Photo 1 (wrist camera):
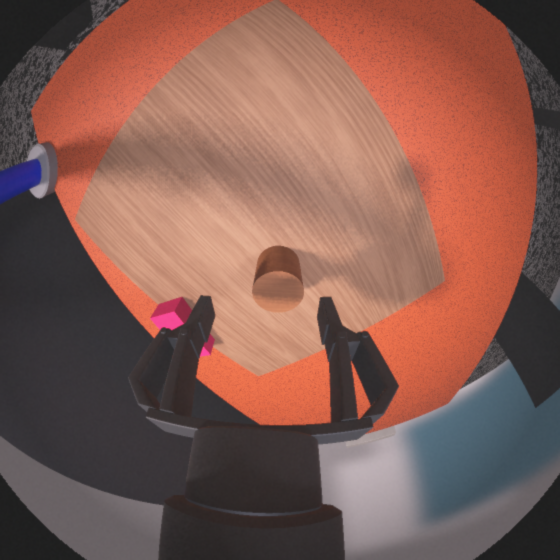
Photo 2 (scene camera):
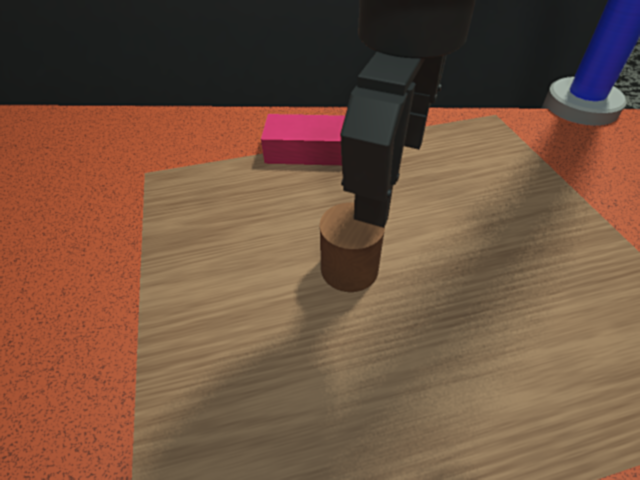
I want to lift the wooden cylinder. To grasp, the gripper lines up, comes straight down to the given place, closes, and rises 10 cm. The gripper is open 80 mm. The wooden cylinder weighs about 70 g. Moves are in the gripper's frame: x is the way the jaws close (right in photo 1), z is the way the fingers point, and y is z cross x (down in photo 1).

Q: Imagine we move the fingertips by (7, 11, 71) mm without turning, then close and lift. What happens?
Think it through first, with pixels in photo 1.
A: Open fingertips: (238, 269) and (313, 270)
Their height above the table: 32 mm
Way in: clear.
The fingers overlap it by 24 mm from their tips.
Width at the pads: 50 mm
Once gripped, the pads press on it about 5° from head-on.
Weight: about 70 g
Center of mass: (278, 277), 13 mm horizontally from the middle of where it's gripped
The pads can hold that.
Answer: It's held firmly, and lifts cleanly.

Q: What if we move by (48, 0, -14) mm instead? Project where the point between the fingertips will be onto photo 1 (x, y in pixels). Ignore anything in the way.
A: (331, 320)

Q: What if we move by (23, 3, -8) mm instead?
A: (295, 317)
